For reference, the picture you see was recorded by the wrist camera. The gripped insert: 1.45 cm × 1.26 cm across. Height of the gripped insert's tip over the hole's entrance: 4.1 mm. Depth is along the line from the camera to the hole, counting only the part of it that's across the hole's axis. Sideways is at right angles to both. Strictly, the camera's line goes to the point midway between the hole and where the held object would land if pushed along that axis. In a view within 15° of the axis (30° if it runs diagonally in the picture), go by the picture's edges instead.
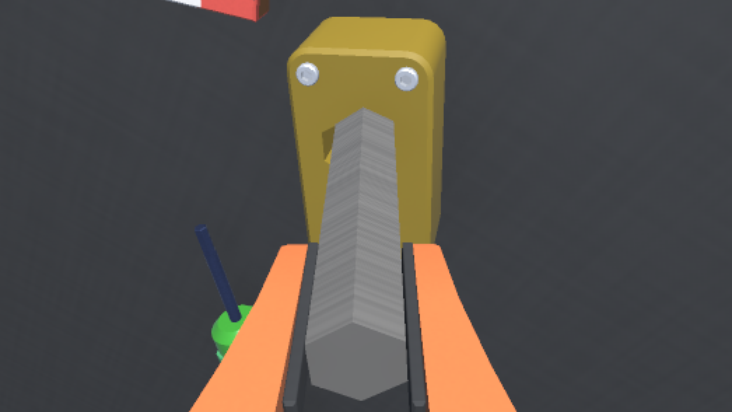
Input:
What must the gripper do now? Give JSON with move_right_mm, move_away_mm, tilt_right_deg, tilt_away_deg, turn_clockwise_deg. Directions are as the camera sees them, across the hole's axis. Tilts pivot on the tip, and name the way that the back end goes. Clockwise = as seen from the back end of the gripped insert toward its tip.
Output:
{"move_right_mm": -1.9, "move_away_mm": 7.1, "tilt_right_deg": -10, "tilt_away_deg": 7, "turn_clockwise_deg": 2}
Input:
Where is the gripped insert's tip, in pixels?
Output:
[365, 137]
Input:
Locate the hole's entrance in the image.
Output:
[350, 149]
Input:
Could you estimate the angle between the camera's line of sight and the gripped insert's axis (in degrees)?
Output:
27
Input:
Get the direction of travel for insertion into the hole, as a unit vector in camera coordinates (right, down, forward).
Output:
[0.22, -0.54, 0.81]
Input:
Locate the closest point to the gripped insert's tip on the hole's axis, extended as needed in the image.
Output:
[345, 157]
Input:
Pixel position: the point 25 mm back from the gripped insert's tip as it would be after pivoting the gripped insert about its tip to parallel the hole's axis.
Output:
[334, 201]
